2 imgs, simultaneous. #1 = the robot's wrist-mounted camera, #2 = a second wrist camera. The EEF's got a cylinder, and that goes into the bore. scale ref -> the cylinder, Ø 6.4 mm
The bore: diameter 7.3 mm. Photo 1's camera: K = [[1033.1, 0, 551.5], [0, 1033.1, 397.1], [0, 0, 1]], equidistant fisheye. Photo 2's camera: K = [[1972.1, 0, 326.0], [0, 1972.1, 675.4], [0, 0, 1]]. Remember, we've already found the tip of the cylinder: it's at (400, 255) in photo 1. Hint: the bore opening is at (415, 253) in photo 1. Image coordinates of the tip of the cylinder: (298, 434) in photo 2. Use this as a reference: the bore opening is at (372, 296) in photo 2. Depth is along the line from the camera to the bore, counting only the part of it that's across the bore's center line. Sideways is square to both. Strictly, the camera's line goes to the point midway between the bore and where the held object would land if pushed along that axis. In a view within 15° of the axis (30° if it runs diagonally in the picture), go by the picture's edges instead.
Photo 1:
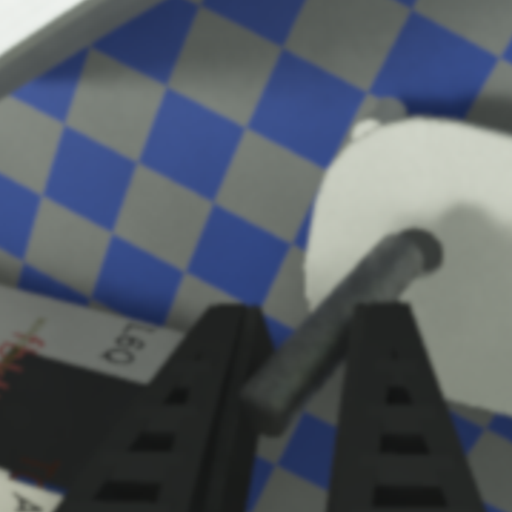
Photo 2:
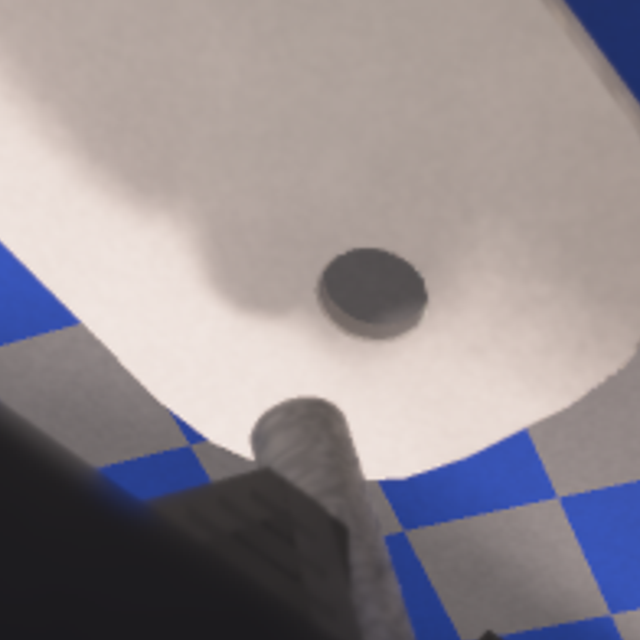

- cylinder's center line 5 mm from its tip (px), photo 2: (314, 488)
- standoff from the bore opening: 10.6 mm
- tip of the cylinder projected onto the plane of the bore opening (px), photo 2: (326, 335)
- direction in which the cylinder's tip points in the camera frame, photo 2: [-0.20, -0.75, 0.63]
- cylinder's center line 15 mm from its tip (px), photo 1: (334, 329)
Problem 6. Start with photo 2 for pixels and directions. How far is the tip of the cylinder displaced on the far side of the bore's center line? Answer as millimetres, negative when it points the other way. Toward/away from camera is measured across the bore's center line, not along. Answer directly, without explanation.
4.1
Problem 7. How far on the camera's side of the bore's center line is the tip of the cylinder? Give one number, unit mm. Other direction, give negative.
-4.1
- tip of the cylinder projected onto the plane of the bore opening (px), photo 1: (417, 220)
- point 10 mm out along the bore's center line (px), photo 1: (400, 288)
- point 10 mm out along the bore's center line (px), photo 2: (348, 390)
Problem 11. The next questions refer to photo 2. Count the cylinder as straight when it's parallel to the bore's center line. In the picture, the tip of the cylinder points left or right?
left
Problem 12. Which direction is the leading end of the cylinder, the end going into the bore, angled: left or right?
left
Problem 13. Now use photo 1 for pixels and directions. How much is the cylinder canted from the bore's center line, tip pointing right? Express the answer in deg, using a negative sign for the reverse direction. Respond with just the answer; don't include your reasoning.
12.9
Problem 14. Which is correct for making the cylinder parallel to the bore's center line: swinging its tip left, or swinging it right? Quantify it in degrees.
12.9° left
